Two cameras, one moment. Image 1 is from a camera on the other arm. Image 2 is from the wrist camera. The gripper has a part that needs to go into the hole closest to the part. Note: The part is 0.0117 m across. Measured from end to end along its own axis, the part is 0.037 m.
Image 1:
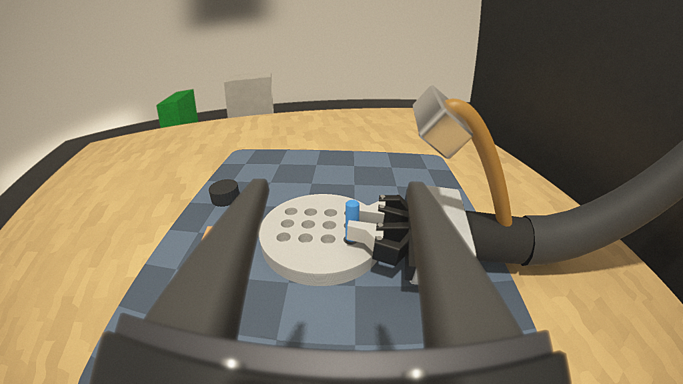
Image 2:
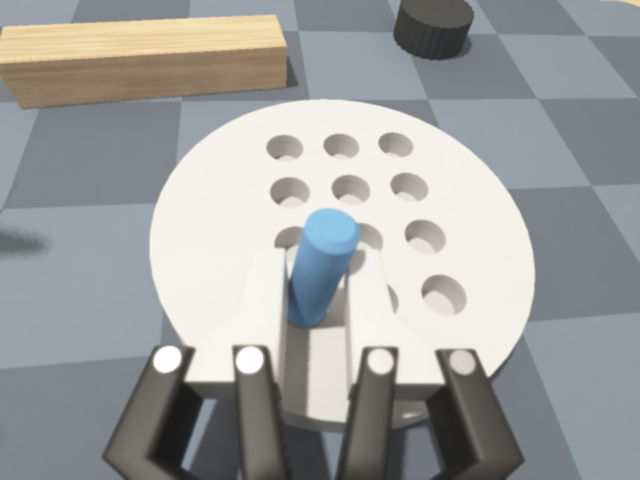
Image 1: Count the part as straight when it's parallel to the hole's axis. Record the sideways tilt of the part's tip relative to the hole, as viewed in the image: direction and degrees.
Right, 2°
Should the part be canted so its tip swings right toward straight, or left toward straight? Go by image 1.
Left
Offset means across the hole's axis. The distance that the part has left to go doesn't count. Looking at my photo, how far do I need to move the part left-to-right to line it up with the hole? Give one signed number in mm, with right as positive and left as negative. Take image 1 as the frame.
-1.1 mm
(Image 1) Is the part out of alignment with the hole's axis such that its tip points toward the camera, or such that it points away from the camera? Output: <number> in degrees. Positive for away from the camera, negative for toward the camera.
-7
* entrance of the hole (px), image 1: (350, 239)
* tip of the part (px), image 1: (351, 239)
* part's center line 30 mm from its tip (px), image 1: (352, 209)
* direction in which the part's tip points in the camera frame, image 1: [0.00, 0.90, 0.43]
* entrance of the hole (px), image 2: (303, 306)
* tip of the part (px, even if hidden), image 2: (303, 308)
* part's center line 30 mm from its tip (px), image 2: (327, 245)
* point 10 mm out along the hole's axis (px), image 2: (305, 289)
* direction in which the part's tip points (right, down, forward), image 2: [-0.20, 0.58, 0.79]
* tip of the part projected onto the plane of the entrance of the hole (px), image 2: (303, 309)
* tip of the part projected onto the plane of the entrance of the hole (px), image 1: (351, 239)
